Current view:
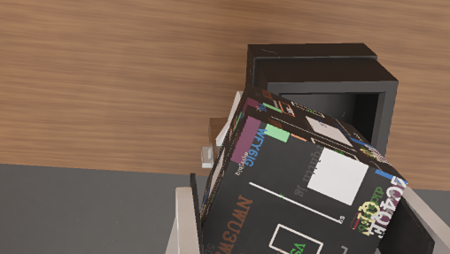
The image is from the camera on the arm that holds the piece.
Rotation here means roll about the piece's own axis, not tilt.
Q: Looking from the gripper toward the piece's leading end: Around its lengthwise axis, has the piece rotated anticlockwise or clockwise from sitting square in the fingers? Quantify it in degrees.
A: 22° clockwise
